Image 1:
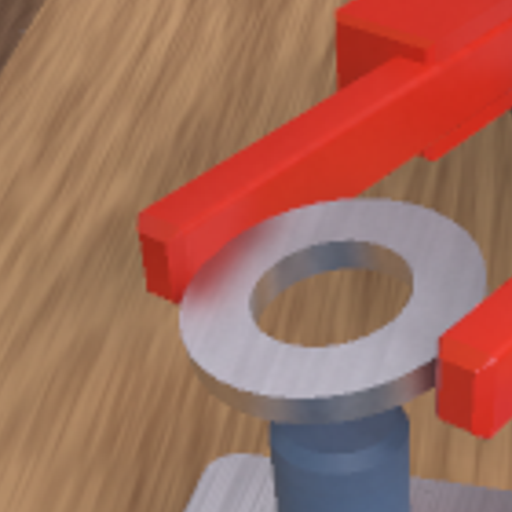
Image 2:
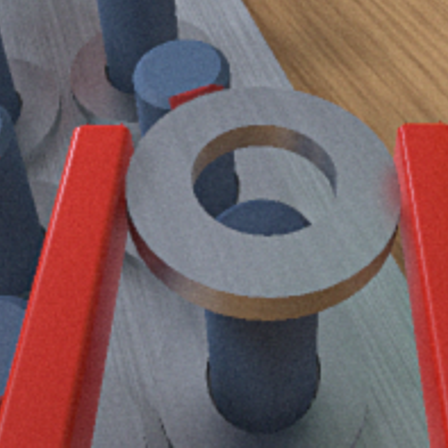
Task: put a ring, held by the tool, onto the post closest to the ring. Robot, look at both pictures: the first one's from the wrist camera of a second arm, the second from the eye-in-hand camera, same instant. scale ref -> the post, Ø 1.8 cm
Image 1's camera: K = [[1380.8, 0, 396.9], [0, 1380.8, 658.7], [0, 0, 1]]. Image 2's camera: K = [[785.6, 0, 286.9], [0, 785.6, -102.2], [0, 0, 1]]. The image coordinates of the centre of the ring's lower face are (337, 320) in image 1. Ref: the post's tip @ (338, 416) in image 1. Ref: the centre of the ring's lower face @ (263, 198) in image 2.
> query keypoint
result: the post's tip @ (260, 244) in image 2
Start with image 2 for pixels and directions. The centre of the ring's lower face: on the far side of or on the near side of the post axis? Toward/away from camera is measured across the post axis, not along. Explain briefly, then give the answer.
Image 2: bottom at (263, 198), post at (260, 244)
Image 1: bottom at (337, 320), post at (338, 416)
Let g be the gap along the axis, d the offset away from image 2's camera, and s the offset to the right in image 2
s ≈ 0.6 mm
In image 2 it looks 5.8 mm out along the axis: 0.55 g + 0.84 d = 5.8
In image 1 it looks 11.4 mm out along the axis: 0.78 g - 0.5 d + 0.38 s = 11.4
Solving: g = 13.2 mm, d = -1.7 mm
So: near side

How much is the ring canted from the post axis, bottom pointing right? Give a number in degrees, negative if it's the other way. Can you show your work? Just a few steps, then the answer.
Bottom at (263, 198)
10 mm back along its center line: (267, 142)
If it were straight, that would be at (262, 149)
The difference has a component of 5.7 px right
At about 7.71 px/mm, that's 5.7 / 7.71 = 0.7 mm
Its top leans asin(0.7 / 10) = 4° that way, so its bottom points left
So: -4

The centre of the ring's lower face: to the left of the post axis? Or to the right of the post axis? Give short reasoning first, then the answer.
Bottom at (263, 198), post at (260, 244)
Gap along the axis ≈ 13.1 mm
Pushed straight on, it lands at (264, 255)
Its miss has a component of 4.1 px right
Scale that way ≈ 6.85 px/mm
Offset = 4.1 / 6.85 = 0.6 mm
So: right

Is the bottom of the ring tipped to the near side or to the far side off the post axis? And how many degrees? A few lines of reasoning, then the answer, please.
If it were straight, the ring would be seen about 36° from end-on
It's seen about 43° from end-on
Its top leans 43 - 36 = 7° to the far side, so its bottom points to the near side
So: 7° to the near side

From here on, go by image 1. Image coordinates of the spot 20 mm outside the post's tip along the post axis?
(330, 279)

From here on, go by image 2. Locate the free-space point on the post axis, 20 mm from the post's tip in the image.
(257, 154)

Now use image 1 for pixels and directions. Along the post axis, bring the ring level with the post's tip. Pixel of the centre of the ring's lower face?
(342, 407)
